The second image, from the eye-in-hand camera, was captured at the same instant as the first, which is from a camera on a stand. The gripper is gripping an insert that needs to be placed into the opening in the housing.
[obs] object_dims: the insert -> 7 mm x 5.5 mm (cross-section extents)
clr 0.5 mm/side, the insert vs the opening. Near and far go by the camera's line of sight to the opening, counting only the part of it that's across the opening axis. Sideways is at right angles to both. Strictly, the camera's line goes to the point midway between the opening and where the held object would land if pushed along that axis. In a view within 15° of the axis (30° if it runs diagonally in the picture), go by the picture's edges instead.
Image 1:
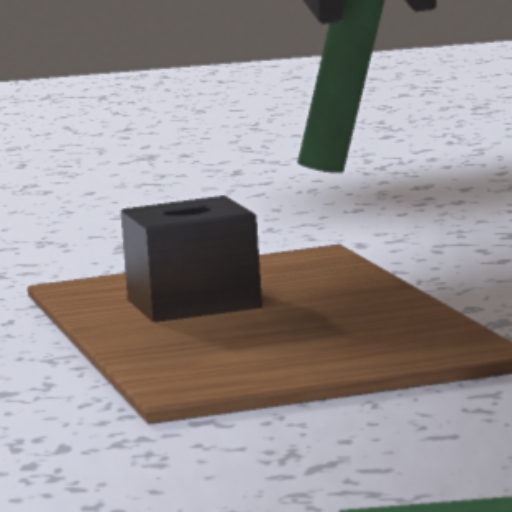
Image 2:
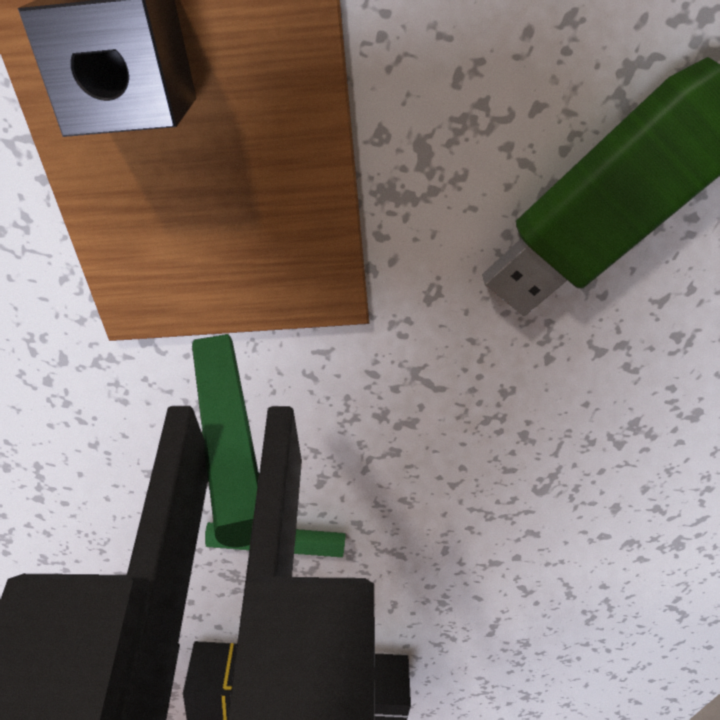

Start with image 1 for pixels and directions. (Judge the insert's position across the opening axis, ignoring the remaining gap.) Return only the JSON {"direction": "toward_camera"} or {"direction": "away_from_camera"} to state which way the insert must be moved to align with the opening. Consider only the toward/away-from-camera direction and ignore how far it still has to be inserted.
{"direction": "away_from_camera"}
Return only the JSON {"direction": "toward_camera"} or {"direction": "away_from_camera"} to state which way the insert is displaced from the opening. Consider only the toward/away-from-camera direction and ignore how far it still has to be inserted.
{"direction": "toward_camera"}
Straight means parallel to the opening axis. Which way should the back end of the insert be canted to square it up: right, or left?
It should be canted left.
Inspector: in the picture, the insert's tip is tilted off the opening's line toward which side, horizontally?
Left
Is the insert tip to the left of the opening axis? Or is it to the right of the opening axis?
Right
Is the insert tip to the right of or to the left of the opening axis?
Right
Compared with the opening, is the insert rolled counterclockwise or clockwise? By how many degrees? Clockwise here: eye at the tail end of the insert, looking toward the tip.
Clockwise, 4°
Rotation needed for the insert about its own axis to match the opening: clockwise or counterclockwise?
Counterclockwise
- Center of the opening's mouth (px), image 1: (187, 210)
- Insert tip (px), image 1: (320, 167)
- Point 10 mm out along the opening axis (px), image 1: (182, 151)
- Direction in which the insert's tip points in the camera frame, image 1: [-0.16, 0.93, 0.33]
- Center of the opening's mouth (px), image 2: (100, 71)
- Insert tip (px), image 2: (212, 345)
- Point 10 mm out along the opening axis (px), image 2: (76, 89)
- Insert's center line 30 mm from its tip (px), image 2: (233, 477)
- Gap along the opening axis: 12.4 mm
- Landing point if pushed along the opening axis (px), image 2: (224, 306)
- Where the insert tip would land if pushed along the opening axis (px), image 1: (324, 248)
